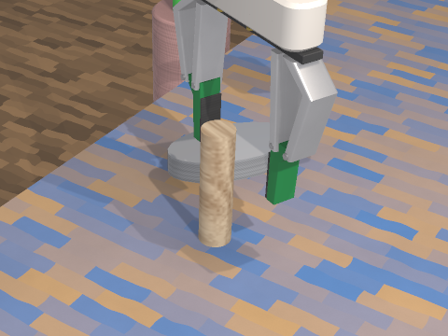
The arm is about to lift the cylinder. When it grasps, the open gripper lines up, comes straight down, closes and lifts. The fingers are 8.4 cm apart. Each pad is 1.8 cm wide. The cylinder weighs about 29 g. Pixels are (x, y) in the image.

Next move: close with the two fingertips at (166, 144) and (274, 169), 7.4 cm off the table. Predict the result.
It's held firmly, and lifts cleanly.
